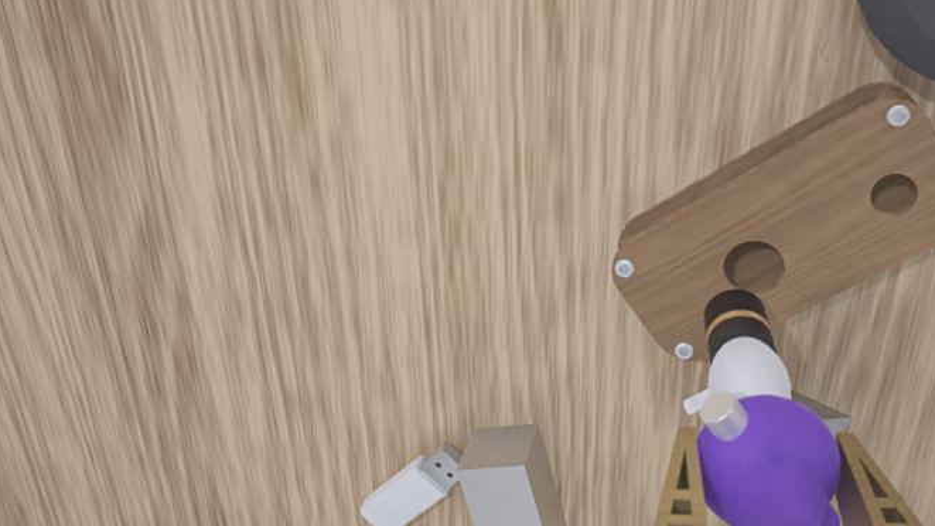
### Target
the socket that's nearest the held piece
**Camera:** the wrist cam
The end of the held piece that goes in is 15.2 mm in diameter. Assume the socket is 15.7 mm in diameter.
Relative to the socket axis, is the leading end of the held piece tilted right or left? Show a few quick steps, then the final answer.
Leading end at [733, 313]
50 mm back along its center line: [764, 462]
If it were straight, that would be at [737, 443]
The difference has a component of 26.7 px right
At about 5.25 px/mm, that's 26.7 / 5.25 = 5.1 mm
Its back end leans asin(5.1 / 50) = 6° that way, so its leading end points left
So: left
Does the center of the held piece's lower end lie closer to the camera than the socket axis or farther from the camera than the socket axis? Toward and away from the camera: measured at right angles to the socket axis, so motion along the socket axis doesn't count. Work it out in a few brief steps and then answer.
Leading end at [733, 313], socket at [753, 268]
Gap along the axis ≈ 11.6 mm
Pushed straight in, it lands at [733, 291]
Its miss has a component of 21.9 px farther from the camera
Scale that way ≈ 3.43 px/mm
Offset = 21.9 / 3.43 = 6.4 mm
So: farther
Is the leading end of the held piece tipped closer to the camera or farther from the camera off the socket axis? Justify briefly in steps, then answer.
Leading end at [733, 313]
50 mm back along its center line: [764, 462]
If it were straight, that would be at [737, 443]
The difference has a component of 21.1 px farther from the camera
At about 4.14 px/mm, that's 21.1 / 4.14 = 5.1 mm
Its back end leans asin(5.1 / 50) = 6° that way, so its leading end points closer to the camera
So: closer
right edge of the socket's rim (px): [784, 267]
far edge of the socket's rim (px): [754, 295]
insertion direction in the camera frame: [0.13, -0.42, 0.90]
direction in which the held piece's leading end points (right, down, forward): [0.02, -0.50, 0.86]
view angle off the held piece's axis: 36 deg
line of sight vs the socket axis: 27 deg
